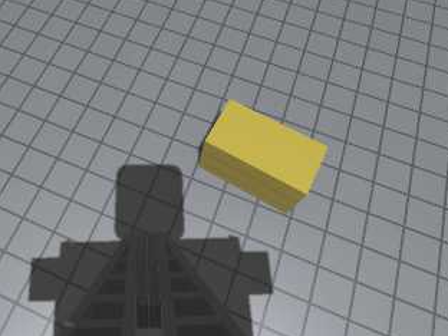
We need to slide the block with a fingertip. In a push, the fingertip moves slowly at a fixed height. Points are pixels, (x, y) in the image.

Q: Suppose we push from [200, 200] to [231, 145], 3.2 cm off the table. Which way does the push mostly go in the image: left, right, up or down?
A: up

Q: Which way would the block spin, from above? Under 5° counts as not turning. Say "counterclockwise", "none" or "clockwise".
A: clockwise
